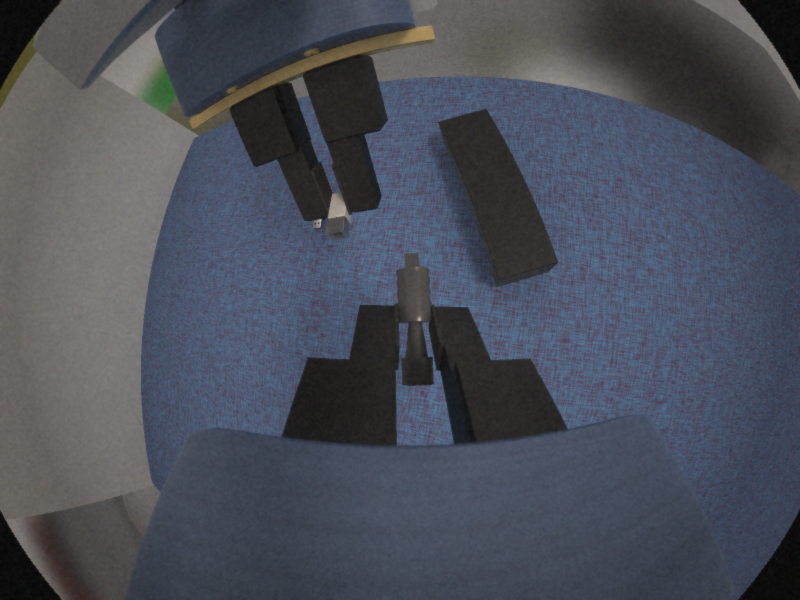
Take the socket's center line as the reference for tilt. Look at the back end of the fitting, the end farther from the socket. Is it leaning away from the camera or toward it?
Away
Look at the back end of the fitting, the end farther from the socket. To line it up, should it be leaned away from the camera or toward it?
Toward it
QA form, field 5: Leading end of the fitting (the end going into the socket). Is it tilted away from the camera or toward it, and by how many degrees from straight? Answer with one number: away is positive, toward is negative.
-9°
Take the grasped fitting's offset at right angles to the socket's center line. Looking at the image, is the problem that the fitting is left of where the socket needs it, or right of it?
It's right of it.
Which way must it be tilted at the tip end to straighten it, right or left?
right
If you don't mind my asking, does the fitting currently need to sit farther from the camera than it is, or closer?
farther
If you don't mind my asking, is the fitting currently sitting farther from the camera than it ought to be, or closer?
closer
